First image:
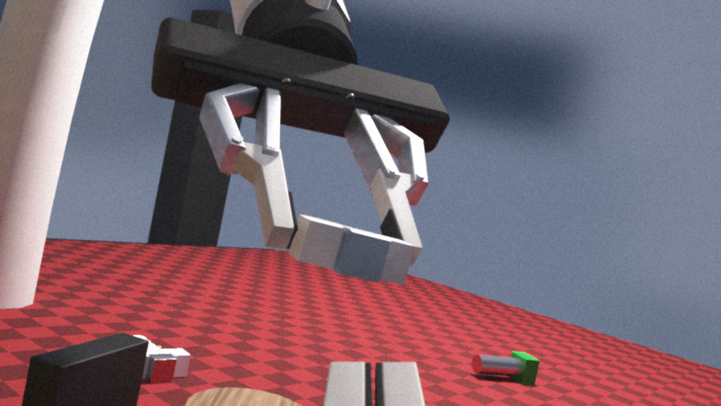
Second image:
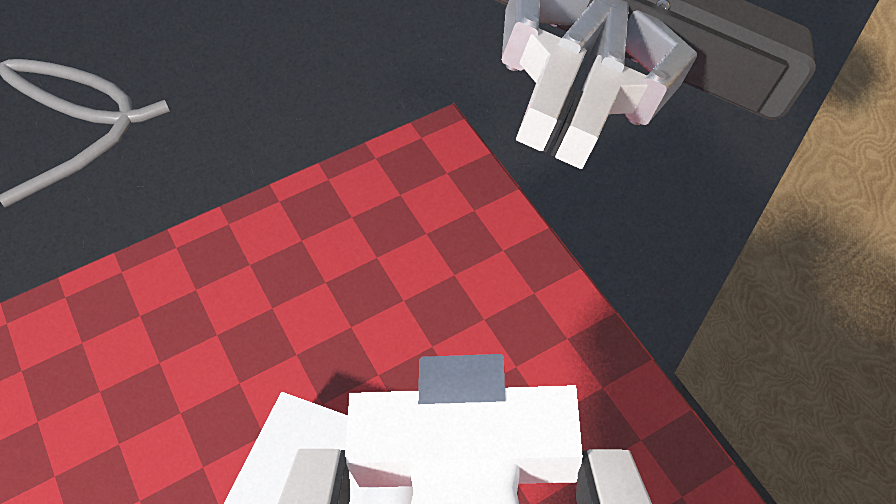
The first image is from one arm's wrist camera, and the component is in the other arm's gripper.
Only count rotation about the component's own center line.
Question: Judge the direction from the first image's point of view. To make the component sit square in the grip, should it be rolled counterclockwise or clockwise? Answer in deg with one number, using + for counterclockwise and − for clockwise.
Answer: 5.1
